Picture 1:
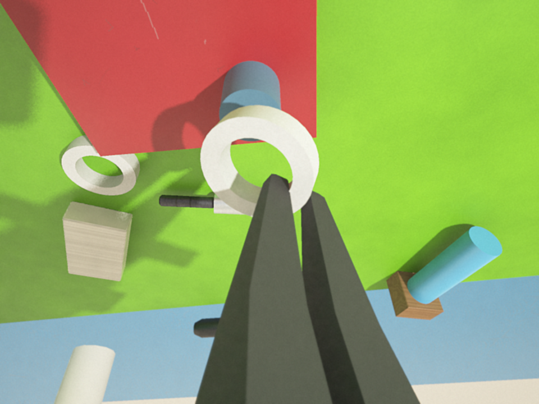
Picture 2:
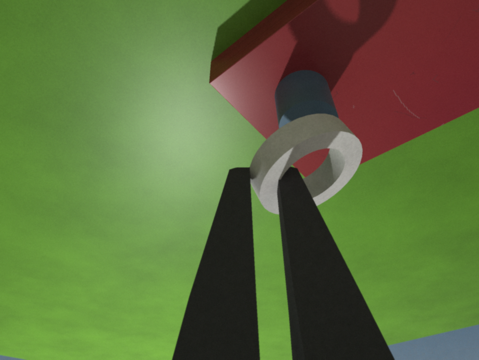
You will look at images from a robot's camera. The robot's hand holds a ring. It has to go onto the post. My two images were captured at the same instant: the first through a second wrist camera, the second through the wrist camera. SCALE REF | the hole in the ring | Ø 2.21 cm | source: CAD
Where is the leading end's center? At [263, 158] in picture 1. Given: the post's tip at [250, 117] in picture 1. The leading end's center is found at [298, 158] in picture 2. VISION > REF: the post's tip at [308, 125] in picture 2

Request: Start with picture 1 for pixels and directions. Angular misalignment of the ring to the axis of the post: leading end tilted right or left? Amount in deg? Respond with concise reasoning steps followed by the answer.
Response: Leading end at [263, 158]
10 mm back along its center line: [253, 176]
If it were straight, that would be at [263, 182]
The difference has a component of 10.7 px left
At about 3.55 px/mm, that's 10.7 / 3.55 = 3.0 mm
Its tail end leans asin(3.0 / 10) = 17° that way, so its leading end points right
=> right, 17°

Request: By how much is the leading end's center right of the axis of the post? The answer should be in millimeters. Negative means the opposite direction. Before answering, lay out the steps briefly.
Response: Leading end at [263, 158], post at [250, 117]
Gap along the axis ≈ 16.5 mm
Pushed straight on, it lands at [264, 125]
Its miss has a component of 13.9 px right
Scale that way ≈ 3.01 px/mm
Offset = 13.9 / 3.01 = 4.6 mm
=> 4.6

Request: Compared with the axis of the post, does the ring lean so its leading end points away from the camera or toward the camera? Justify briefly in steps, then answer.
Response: Leading end at [263, 158]
10 mm back along its center line: [253, 176]
If it were straight, that would be at [263, 182]
The difference has a component of 4.3 px toward the camera
At about 2.49 px/mm, that's 4.3 / 2.49 = 1.7 mm
Its tail end leans asin(1.7 / 10) = 10° that way, so its leading end points away from the camera
=> away

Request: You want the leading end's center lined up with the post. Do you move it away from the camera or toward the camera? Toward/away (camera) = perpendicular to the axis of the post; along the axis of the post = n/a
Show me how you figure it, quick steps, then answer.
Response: Picture 1: leading end at [263, 158], post at [250, 117]
Picture 2: leading end at [298, 158], post at [308, 125]
Let g be the gap along the axis, d the offset away from picture 1's camera, and s the offset to the right in picture 1
s ≈ 4.6 mm
In picture 1 it looks 11.9 mm out along the axis: 0.58 g + 0.82 d - 0.03 s = 11.9
In picture 2 it looks 9.2 mm out along the axis: 0.66 g - 0.74 d + 0.16 s = 9.2
Solving: g = 16.3 mm, d = 3.1 mm
=> toward

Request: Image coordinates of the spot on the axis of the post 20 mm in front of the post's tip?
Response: [248, 158]

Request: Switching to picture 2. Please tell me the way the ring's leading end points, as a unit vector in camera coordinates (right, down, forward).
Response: [-0.36, -0.70, 0.62]

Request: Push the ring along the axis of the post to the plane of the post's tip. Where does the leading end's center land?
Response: [292, 124]

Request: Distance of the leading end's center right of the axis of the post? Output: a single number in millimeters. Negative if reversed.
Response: -5.2

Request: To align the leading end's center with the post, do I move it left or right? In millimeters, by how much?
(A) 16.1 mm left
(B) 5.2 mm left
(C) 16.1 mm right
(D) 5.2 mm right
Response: D
